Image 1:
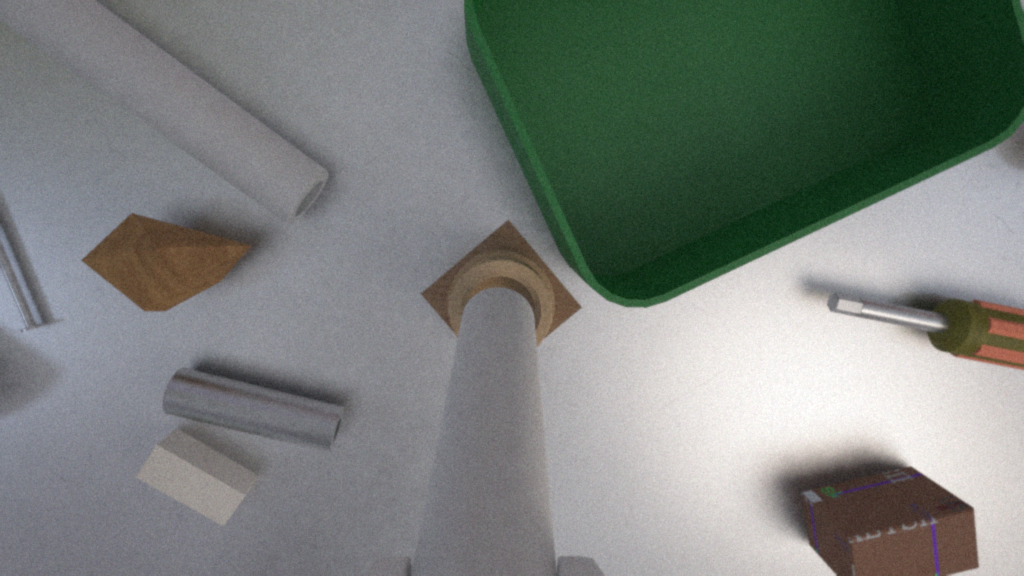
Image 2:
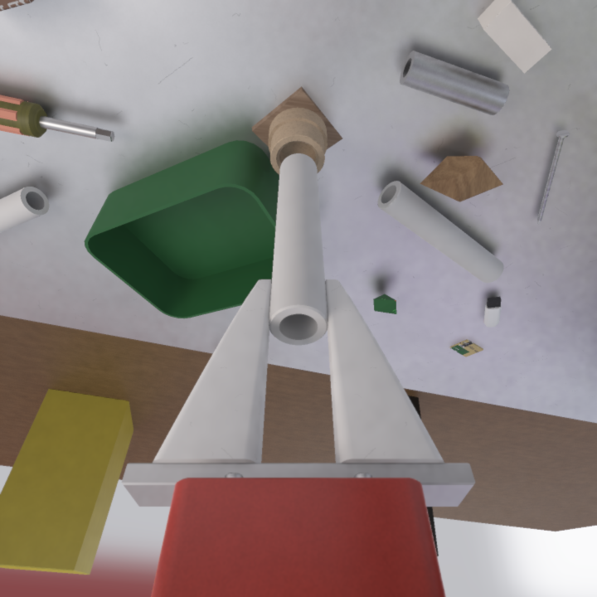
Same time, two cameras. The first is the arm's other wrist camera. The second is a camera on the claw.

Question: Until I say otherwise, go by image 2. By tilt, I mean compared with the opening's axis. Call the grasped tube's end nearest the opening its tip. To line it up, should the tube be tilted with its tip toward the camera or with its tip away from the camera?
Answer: Tilt it 13° with its tip toward the camera.
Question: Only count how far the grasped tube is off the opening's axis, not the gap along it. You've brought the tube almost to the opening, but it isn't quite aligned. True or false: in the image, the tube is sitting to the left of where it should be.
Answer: False
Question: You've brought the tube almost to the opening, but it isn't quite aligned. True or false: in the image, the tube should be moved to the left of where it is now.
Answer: True
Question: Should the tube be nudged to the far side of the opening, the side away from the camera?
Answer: Yes
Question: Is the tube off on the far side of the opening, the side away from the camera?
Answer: No
